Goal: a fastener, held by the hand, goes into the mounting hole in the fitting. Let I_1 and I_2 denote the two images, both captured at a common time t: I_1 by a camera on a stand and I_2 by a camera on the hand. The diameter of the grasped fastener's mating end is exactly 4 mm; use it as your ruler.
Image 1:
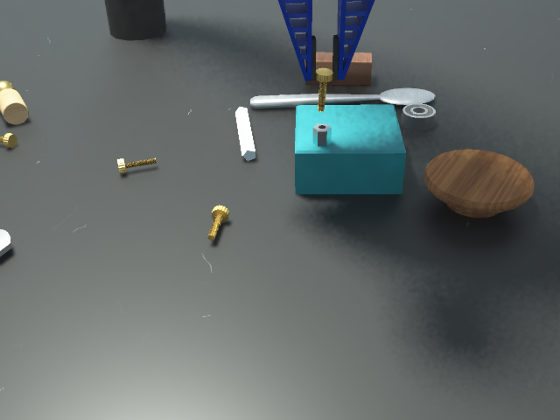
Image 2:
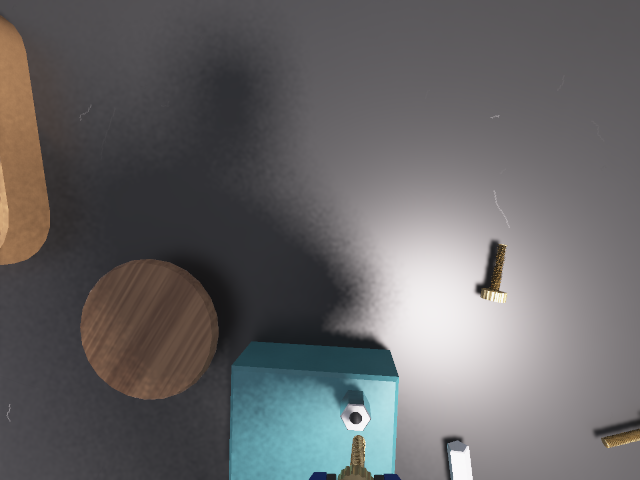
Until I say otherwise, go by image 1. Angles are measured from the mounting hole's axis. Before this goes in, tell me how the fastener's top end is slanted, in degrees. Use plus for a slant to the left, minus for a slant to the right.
-4°

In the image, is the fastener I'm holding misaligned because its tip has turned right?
No

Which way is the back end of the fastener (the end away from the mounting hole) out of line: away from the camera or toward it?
Toward it

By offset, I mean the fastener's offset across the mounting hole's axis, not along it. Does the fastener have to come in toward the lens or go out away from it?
in

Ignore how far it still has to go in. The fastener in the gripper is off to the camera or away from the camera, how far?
Away from the camera, 1.7 mm.
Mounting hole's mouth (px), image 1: [322, 127]
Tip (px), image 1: [320, 110]
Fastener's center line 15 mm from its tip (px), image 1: [323, 85]
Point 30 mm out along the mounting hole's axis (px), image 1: [322, 76]
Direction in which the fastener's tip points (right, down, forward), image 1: [-0.04, 0.78, 0.62]
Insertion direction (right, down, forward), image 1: [0.03, 0.82, 0.57]
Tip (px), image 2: [358, 441]
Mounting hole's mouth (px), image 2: [355, 418]
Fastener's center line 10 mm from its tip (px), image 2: [357, 460]
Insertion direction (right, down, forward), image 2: [0.08, -0.04, 1.00]
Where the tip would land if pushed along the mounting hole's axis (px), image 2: [358, 423]
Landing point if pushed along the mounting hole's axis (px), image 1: [320, 125]

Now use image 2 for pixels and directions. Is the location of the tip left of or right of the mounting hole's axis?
Right

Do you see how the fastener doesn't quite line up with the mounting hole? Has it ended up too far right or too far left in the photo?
It's ended up too far right.
